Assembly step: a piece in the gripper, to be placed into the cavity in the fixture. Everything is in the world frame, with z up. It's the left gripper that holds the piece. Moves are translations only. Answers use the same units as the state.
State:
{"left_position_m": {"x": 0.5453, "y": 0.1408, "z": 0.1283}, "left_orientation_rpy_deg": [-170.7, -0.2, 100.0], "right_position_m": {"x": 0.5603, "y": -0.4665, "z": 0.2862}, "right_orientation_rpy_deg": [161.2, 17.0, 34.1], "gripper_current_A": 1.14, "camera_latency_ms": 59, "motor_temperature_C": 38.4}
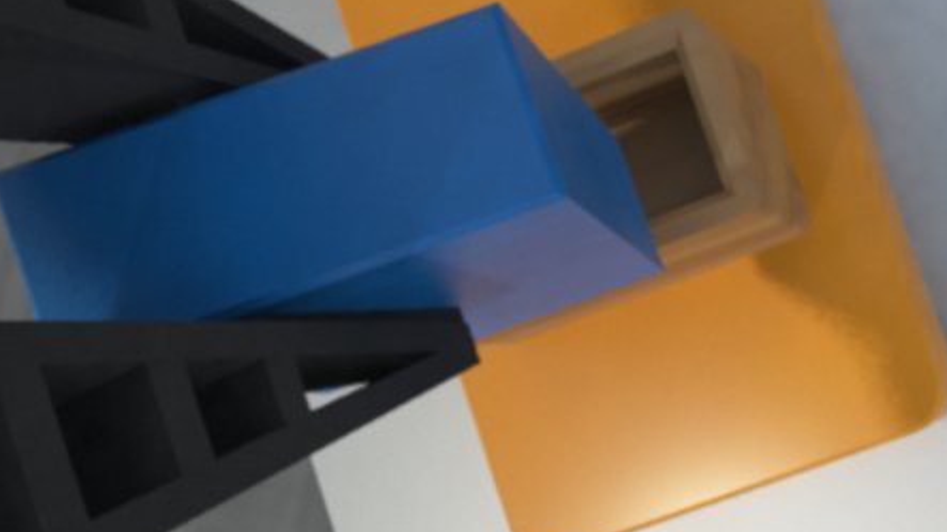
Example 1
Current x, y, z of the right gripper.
{"x": 0.5603, "y": -0.4665, "z": 0.2862}
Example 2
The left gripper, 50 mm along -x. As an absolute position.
{"x": 0.4953, "y": 0.1408, "z": 0.1283}
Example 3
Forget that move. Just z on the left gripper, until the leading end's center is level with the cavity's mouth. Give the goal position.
{"x": 0.5453, "y": 0.1408, "z": 0.1206}
